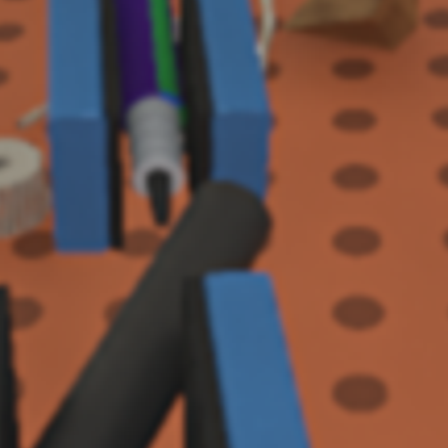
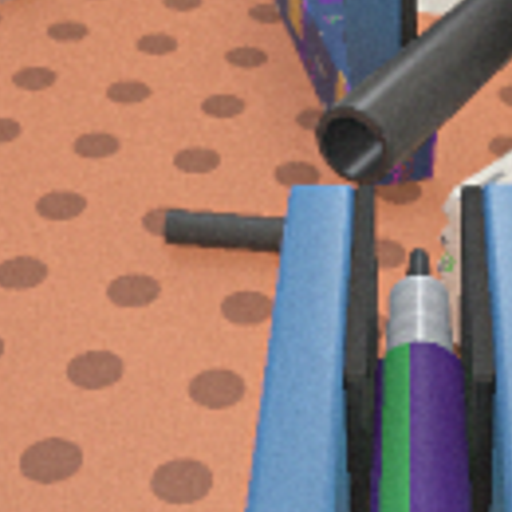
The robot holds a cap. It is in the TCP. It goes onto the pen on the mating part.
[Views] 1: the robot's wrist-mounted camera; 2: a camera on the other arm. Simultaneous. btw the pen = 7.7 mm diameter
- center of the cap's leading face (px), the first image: (232, 213)
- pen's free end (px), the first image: (162, 221)
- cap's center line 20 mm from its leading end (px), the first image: (166, 323)
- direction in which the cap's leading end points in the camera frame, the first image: [0.41, -0.65, 0.64]
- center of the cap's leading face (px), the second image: (352, 146)
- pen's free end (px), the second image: (418, 255)
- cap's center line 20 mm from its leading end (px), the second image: (426, 80)
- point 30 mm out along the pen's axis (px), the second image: (417, 130)
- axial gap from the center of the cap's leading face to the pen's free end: 9.8 mm
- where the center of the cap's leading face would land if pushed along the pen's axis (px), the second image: (349, 190)
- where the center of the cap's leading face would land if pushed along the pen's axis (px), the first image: (225, 162)

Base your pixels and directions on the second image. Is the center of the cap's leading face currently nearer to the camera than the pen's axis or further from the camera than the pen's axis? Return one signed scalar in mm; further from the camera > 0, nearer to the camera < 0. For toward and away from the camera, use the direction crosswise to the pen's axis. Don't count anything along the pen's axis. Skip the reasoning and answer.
-8.9

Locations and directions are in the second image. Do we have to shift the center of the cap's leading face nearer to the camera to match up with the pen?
no

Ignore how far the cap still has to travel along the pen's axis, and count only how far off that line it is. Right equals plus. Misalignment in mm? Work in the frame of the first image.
8.9 mm

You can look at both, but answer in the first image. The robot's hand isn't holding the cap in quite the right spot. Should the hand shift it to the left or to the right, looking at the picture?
It should shift it to the left.
